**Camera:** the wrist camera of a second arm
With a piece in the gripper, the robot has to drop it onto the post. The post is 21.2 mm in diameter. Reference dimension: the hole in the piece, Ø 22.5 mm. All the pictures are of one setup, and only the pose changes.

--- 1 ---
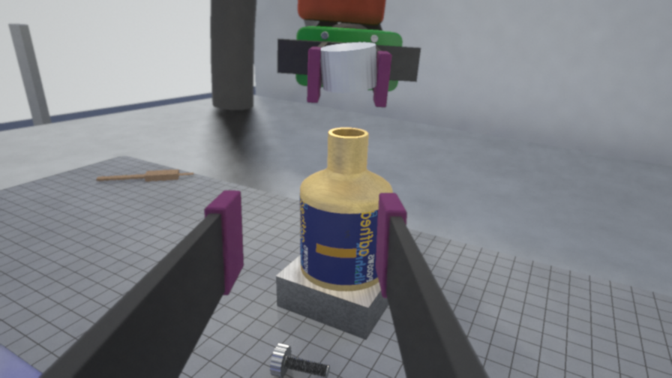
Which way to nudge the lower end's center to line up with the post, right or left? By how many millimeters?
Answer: 0.0 mm
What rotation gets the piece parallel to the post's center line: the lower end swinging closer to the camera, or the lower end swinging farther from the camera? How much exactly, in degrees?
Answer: Closer, 4°
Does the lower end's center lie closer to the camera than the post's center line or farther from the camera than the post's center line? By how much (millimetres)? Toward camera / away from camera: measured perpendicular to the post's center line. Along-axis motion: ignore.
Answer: Closer, 4.2 mm
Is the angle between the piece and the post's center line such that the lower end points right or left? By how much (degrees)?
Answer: Right, 6°
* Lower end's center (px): [350, 86]
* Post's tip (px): [348, 132]
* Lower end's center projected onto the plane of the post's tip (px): [348, 134]
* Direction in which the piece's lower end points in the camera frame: [0.08, 0.90, 0.44]

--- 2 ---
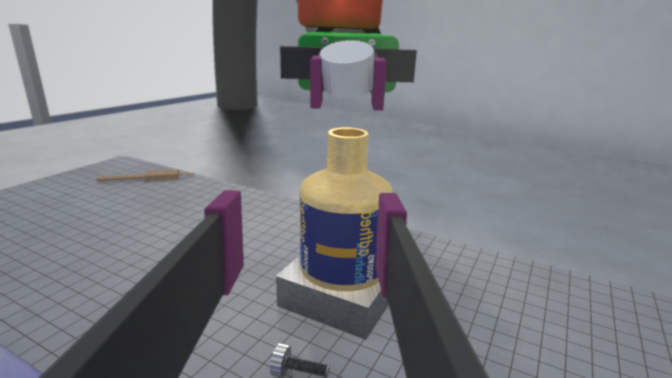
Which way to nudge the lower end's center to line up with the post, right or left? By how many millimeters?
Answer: Right, 0.7 mm
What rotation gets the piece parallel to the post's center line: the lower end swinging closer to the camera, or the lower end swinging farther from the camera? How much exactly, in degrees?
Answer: Closer, 20°
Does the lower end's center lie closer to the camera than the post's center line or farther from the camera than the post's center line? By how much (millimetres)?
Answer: Farther, 10.0 mm
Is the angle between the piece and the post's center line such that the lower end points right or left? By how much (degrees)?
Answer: Right, 5°
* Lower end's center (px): [348, 85]
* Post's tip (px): [348, 132]
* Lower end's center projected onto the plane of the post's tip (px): [347, 127]
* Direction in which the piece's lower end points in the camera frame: [0.08, 0.74, 0.67]

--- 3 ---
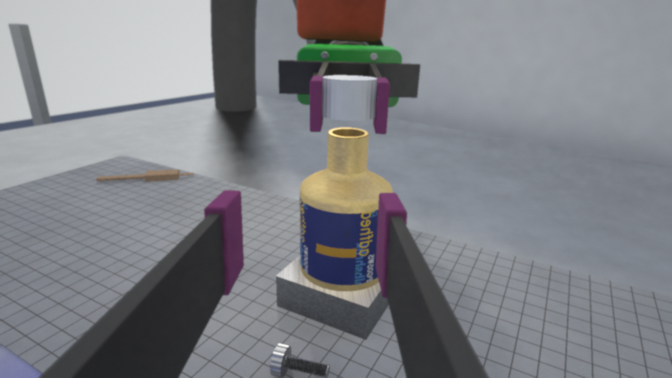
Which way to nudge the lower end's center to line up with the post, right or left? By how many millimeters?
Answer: Right, 0.3 mm
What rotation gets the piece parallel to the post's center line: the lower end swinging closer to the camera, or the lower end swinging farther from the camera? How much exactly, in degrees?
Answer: Farther, 3°
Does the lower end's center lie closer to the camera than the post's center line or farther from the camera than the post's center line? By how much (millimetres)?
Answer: Closer, 6.4 mm
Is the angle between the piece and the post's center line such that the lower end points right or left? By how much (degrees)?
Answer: 0°
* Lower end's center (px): [348, 116]
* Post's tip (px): [348, 132]
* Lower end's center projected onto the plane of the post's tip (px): [347, 135]
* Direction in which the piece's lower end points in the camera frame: [-0.03, 0.94, 0.34]

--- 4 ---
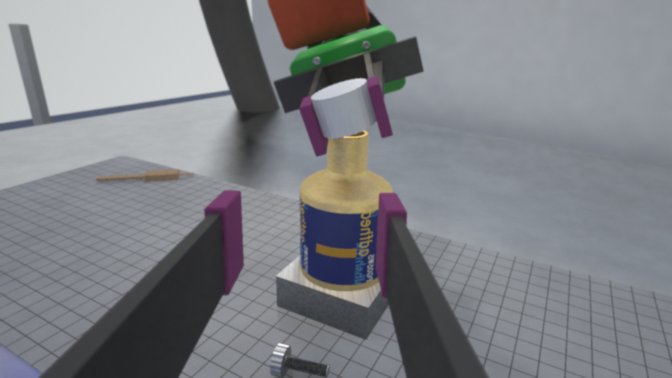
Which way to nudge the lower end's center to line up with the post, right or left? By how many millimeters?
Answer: Left, 0.7 mm
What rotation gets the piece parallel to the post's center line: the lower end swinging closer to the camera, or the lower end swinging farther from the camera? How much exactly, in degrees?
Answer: Closer, 4°
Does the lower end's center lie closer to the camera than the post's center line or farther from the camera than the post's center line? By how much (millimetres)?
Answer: Closer, 18.4 mm
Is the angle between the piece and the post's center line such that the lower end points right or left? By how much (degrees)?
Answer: Right, 19°
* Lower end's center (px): [350, 126]
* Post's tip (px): [348, 132]
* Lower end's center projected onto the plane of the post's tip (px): [349, 142]
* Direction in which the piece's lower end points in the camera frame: [0.30, 0.86, 0.41]

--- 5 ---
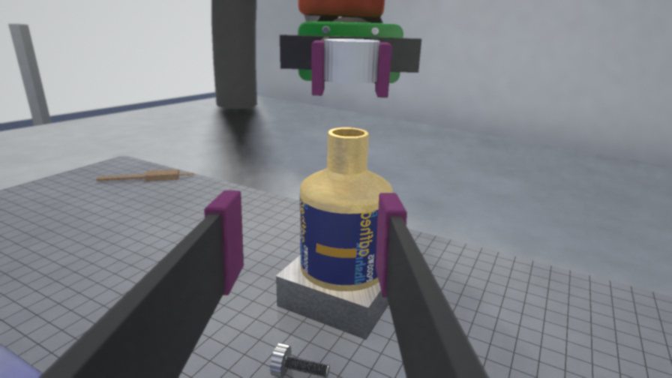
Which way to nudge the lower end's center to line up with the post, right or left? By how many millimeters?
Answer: 0.0 mm
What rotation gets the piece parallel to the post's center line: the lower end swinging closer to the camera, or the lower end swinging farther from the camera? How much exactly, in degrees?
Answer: 0°
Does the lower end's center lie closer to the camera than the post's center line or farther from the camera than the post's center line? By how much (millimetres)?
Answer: 0.0 mm
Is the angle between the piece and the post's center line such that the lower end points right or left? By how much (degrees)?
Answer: 0°
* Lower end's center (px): [350, 79]
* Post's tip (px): [348, 132]
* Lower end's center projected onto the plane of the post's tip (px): [348, 132]
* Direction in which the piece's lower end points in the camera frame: [-0.03, 0.92, 0.38]
